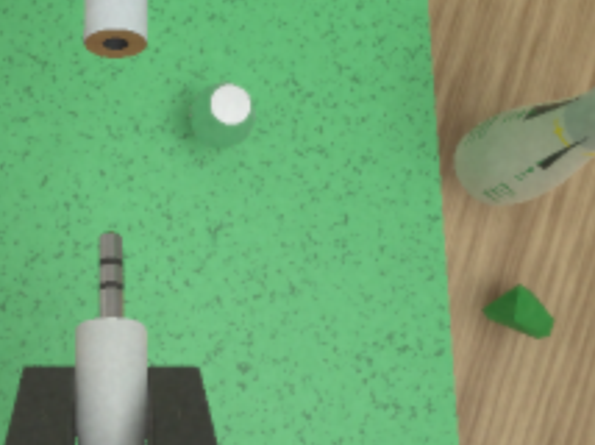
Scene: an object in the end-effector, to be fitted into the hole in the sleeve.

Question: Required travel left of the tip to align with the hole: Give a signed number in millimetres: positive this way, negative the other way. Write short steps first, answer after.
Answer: Tip at (110, 234), hole at (115, 43)
Gap along the axis ≈ 25.6 mm
Pushed straight in, it lands at (111, 73)
Its miss has a component of 3.9 px left
Scale that way ≈ 6.73 px/mm
Offset = 3.9 / 6.73 = 0.6 mm
Final answer: -0.6
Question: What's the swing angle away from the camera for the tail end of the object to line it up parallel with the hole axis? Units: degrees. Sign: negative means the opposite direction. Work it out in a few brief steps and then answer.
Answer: If it were straight, the object would be seen about 73° from end-on
It's seen about 66° from end-on
Its tail end leans 73 - 66 = 7° towards the camera, so its tip points away from the camera
Final answer: 7
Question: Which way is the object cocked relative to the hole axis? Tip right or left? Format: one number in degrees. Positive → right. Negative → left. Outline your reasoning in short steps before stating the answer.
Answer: Tip at (110, 234)
20 mm back along its center line: (111, 373)
If it were straight, that would be at (109, 377)
The difference has a component of 1.5 px right
At about 7.46 px/mm, that's 1.5 / 7.46 = 0.2 mm
Its tail end leans asin(0.2 / 20) = 1° that way, so its tip points left
Final answer: -1
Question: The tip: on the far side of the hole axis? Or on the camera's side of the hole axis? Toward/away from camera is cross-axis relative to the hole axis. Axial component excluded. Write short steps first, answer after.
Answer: Tip at (110, 234), hole at (115, 43)
Gap along the axis ≈ 25.6 mm
Pushed straight in, it lands at (111, 73)
Its miss has a component of 29.4 px away from the camera
Scale that way ≈ 3.02 px/mm
Offset = 29.4 / 3.02 = 9.7 mm
Final answer: far side
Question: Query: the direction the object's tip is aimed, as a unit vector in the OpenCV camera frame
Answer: [0.00, -0.86, 0.51]
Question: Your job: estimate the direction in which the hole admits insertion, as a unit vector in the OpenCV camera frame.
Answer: [0.01, -0.92, 0.40]
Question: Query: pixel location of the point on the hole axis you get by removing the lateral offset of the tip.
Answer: (114, 213)
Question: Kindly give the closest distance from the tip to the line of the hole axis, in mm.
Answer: 9.7 mm
